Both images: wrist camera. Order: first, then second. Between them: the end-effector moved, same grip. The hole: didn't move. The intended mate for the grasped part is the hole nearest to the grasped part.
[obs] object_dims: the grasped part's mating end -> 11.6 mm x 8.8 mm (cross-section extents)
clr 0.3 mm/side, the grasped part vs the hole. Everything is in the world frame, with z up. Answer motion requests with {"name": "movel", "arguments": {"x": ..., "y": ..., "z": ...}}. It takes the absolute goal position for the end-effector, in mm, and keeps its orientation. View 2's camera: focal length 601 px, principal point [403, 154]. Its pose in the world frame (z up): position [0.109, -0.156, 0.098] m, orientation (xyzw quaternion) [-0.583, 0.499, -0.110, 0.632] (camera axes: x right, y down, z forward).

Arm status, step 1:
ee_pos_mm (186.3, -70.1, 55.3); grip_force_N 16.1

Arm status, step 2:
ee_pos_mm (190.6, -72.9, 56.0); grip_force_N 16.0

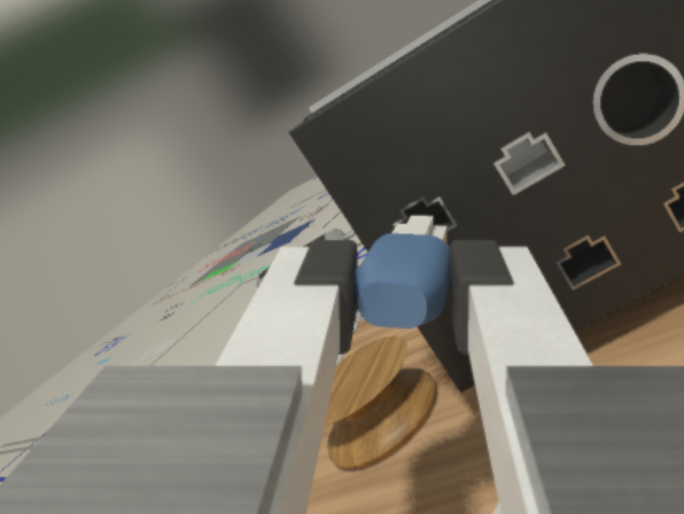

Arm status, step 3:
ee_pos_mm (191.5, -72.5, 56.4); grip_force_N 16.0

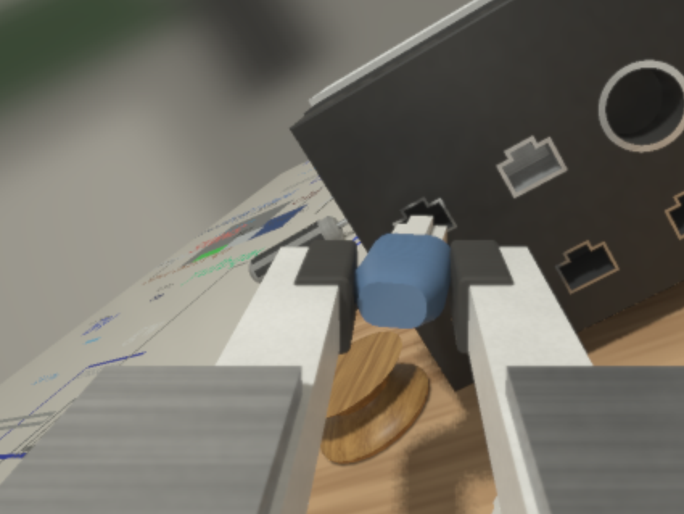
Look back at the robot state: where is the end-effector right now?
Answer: (191.5, -72.5, 56.4)
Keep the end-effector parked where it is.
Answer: {"name": "movel", "arguments": {"x": 191.5, "y": -72.5, "z": 56.4}}
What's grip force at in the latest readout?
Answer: 16.0 N
